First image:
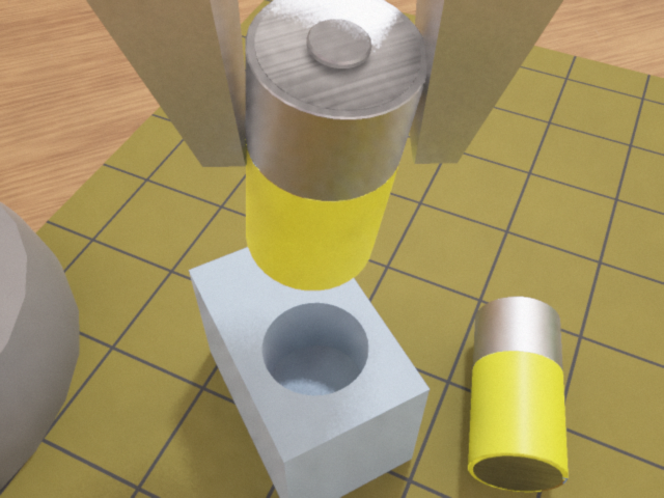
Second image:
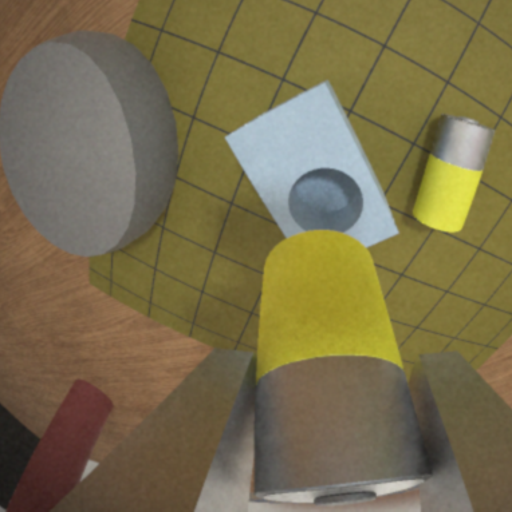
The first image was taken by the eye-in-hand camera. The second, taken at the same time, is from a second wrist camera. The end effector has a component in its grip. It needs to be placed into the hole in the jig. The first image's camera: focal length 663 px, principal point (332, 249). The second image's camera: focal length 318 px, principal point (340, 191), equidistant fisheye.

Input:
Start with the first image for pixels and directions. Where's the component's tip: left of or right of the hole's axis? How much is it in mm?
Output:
Left, 1 mm

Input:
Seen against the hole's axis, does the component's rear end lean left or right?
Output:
Right

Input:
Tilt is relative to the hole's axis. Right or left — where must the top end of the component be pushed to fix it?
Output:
It must be pushed to the left.

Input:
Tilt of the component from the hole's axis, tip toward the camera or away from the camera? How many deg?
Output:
Away, 8.5 degrees

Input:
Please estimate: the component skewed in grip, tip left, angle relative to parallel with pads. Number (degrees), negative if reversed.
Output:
+6.6

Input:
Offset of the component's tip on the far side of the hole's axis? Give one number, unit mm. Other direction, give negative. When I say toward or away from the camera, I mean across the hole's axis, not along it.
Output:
+1

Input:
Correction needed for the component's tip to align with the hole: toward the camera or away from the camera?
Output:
Toward

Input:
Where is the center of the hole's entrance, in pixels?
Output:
(315, 346)

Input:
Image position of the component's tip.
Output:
(310, 235)

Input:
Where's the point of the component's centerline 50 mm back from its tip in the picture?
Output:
(338, 46)

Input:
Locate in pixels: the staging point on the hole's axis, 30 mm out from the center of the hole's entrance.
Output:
(313, 275)

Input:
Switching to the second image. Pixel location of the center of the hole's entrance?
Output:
(325, 203)

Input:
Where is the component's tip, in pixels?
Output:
(319, 272)

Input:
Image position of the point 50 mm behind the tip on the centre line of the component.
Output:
(344, 495)

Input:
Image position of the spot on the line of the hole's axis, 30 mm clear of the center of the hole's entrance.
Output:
(322, 247)

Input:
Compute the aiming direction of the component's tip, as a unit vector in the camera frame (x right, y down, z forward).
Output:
[-0.11, -0.50, 0.86]

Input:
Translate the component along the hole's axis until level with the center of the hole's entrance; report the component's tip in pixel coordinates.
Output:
(324, 201)

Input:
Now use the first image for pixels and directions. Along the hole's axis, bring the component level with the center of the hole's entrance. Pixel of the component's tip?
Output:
(313, 343)
